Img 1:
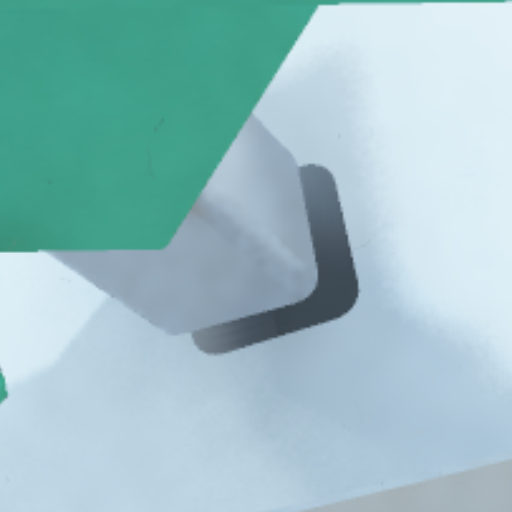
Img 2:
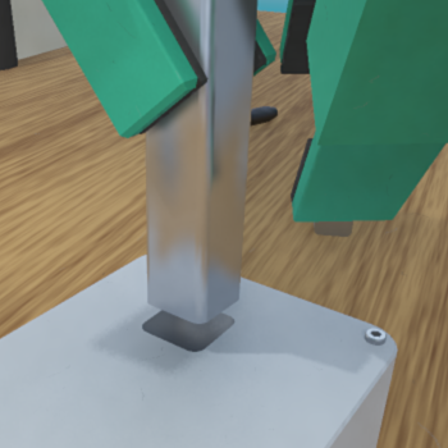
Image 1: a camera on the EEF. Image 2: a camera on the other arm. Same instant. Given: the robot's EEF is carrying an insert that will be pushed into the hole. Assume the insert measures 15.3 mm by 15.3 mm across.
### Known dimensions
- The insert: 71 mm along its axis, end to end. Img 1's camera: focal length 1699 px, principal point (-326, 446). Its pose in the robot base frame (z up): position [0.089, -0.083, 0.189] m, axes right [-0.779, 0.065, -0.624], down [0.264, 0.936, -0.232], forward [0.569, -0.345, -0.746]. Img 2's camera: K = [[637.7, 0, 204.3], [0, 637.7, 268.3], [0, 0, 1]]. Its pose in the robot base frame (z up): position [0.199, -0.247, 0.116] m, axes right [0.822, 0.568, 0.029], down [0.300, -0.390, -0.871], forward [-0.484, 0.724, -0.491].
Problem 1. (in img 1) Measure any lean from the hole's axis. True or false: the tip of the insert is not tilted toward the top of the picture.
False
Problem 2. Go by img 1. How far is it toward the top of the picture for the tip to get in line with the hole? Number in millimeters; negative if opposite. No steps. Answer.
0.2
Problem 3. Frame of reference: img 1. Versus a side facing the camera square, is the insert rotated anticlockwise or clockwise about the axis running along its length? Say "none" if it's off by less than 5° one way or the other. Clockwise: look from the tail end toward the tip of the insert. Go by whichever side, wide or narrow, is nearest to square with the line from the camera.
clockwise
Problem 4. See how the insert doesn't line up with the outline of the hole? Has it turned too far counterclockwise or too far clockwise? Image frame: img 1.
clockwise
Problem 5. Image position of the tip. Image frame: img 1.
(224, 242)
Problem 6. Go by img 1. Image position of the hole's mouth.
(262, 260)
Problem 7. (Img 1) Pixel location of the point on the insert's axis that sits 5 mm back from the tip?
(205, 226)
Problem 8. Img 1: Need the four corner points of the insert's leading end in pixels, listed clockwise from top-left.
(134, 193), (292, 141), (322, 295), (158, 340)
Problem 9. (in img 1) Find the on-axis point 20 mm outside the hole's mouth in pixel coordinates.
(177, 187)
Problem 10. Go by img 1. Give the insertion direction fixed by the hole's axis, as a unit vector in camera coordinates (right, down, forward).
[0.62, 0.23, 0.75]
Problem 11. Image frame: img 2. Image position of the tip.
(193, 299)
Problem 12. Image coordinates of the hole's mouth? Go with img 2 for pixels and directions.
(188, 323)
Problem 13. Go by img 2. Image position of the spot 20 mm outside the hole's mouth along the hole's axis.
(190, 242)
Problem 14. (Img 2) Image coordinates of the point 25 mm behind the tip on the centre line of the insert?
(196, 187)
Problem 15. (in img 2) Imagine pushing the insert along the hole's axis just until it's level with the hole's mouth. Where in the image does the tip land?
(193, 325)
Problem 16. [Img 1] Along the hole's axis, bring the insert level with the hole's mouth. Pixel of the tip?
(251, 264)
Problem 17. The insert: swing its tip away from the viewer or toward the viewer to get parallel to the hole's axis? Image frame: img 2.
away
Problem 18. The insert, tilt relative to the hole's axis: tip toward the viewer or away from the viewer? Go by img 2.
toward
